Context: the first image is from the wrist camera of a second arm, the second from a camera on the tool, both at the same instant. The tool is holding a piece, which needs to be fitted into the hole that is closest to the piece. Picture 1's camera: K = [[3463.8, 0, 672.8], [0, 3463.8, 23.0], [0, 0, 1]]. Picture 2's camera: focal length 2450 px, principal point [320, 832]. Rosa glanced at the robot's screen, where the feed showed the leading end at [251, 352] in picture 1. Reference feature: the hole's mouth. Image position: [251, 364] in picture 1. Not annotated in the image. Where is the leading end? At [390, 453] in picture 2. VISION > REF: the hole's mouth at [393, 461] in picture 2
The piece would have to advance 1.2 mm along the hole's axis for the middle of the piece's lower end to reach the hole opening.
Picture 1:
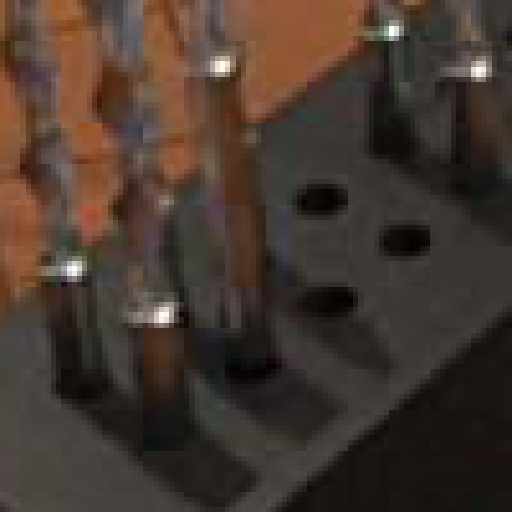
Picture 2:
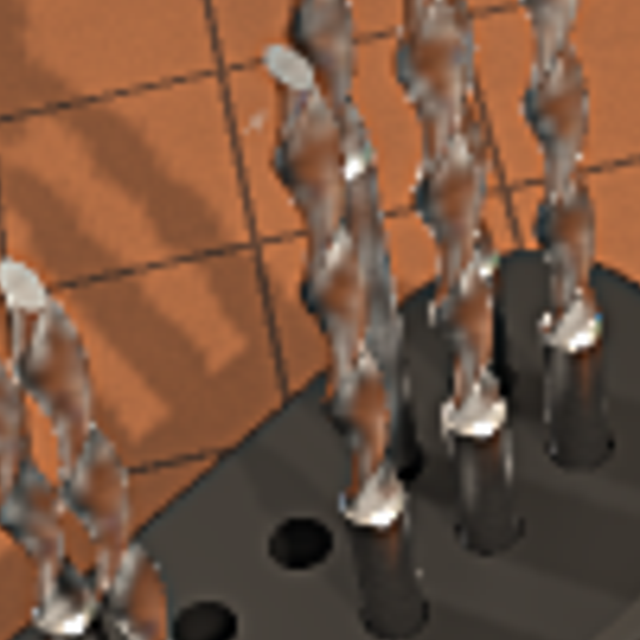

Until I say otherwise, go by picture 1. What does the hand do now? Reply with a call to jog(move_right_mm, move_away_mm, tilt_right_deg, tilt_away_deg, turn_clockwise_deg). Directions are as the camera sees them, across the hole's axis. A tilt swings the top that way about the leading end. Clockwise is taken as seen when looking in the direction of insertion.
jog(-0.1, -0.2, 0, 0, 0)
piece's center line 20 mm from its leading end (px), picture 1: [224, 162]
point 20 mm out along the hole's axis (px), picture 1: [226, 175]
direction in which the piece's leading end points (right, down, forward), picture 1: [0.04, 0.81, 0.58]
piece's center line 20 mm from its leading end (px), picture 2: [358, 265]
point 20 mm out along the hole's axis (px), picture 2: [360, 275]
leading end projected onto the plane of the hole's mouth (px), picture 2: [392, 463]
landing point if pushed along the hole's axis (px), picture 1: [252, 363]

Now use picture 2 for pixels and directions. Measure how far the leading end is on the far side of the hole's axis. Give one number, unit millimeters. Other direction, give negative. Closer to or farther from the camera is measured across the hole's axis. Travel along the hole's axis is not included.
-0.2

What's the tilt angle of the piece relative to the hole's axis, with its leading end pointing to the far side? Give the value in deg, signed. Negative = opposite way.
0
